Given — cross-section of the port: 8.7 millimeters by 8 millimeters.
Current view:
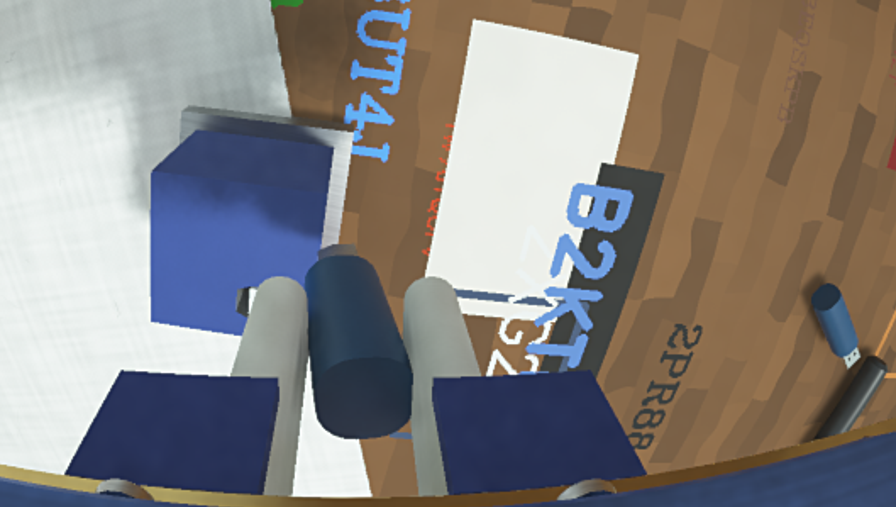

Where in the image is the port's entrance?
(253, 303)

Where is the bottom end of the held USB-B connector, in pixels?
(336, 263)

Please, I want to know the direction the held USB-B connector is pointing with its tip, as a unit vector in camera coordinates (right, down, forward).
[-0.11, -0.28, 0.95]

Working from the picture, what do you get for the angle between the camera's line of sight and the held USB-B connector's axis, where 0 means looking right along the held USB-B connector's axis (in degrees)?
22

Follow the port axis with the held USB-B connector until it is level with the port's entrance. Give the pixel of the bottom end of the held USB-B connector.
(337, 236)

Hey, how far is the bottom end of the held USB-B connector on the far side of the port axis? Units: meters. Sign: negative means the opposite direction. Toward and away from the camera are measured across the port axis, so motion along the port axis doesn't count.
-0.0208

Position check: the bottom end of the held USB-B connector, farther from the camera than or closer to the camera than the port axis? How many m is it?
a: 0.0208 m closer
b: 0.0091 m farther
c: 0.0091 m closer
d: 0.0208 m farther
a

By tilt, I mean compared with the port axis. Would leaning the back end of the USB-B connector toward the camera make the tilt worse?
Yes

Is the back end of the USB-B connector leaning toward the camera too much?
Yes

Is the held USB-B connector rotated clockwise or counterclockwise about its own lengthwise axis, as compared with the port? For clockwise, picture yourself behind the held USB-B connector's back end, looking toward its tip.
Counterclockwise
